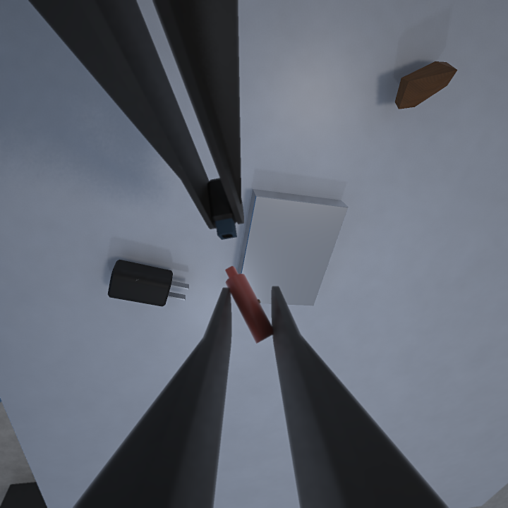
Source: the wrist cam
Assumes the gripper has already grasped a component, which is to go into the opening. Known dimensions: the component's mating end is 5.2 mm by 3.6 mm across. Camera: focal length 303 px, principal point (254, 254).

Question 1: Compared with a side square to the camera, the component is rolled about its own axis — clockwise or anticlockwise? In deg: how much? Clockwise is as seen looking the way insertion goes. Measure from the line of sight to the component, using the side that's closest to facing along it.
Unclear from this view: probably between 5 deg clockwise and 31 deg anticlockwise. A closer look or another angle would help.
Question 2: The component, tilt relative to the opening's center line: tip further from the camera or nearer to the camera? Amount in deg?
Further, 5 deg
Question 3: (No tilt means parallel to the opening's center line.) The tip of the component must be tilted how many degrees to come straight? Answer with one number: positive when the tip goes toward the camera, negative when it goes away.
+5°
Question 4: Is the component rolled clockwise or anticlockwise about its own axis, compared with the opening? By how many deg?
Hard to tell from this view: somewhere between 27 deg clockwise and 9 deg anticlockwise. I'd look again from closer, or from another side.
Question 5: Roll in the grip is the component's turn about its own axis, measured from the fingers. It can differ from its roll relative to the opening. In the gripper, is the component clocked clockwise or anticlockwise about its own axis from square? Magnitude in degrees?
Unclear from this view: probably between 0 deg and 36 deg anticlockwise. I'd look again from closer, or from another side.
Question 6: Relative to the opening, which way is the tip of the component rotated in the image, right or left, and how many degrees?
Left, 19 degrees
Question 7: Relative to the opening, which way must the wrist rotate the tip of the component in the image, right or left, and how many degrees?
Right, 19 degrees
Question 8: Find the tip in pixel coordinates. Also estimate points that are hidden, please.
(229, 268)
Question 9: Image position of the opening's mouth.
(227, 236)
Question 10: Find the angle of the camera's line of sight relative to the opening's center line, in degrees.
74 deg
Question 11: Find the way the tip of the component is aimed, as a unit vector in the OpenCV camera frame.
[-0.47, -0.85, 0.25]
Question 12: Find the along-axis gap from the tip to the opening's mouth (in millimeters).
14.1 mm
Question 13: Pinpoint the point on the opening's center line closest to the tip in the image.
(231, 269)
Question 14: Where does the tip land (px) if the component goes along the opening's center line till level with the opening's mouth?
(225, 234)
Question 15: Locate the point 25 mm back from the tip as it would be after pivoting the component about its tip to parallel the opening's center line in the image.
(238, 333)
